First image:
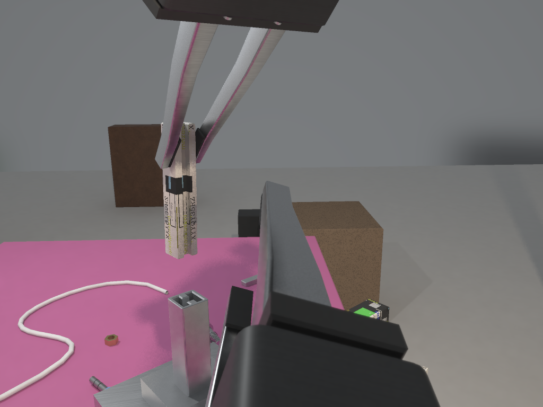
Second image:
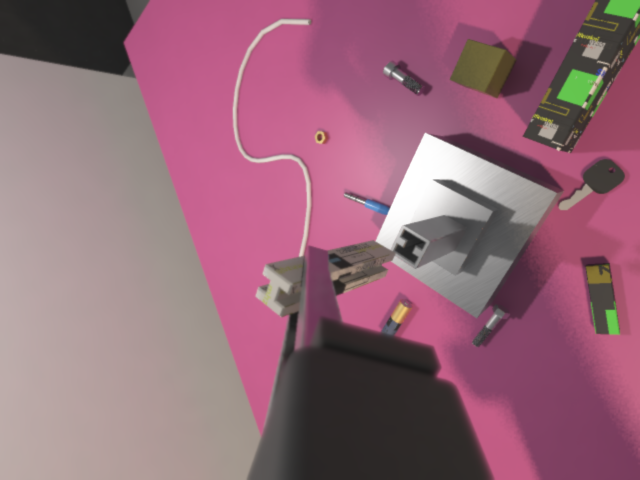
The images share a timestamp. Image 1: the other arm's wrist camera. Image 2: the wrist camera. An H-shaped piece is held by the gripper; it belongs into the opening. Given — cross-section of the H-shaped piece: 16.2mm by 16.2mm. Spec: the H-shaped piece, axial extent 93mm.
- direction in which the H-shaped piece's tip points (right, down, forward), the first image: [-0.02, 0.97, 0.24]
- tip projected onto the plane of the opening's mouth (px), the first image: (184, 298)
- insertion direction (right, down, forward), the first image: [0.01, 0.96, 0.27]
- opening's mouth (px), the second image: (409, 246)
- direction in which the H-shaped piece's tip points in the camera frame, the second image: [0.60, -0.11, 0.80]
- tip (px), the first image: (181, 254)
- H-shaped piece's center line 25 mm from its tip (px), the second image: (358, 264)
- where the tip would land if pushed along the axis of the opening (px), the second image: (406, 248)
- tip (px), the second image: (379, 258)
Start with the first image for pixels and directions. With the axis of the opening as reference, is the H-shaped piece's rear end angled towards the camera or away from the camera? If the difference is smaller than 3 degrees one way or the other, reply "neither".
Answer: neither
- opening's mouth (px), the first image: (187, 298)
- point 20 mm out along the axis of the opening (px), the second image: (395, 251)
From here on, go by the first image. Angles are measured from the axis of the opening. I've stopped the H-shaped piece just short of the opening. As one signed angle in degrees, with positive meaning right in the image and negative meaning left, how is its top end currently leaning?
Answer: 2°
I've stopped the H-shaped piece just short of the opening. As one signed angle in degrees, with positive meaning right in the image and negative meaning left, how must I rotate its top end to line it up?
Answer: -2°
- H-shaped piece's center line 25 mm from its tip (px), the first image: (180, 220)
